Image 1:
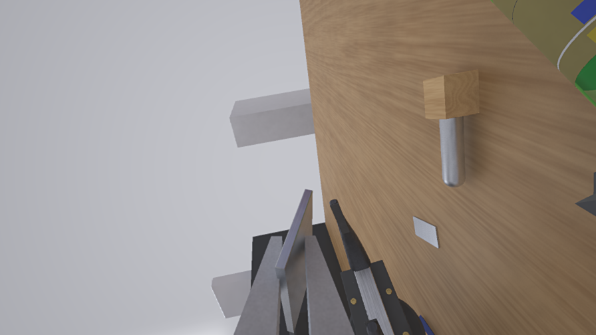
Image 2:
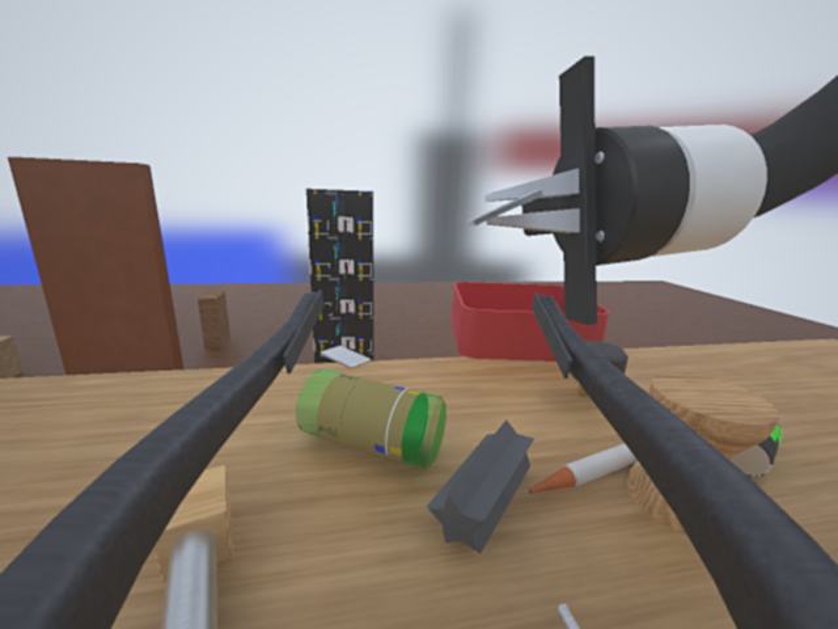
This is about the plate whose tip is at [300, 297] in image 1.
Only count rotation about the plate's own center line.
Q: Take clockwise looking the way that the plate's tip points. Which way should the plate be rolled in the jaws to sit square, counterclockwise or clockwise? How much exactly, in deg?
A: 18 degrees counterclockwise
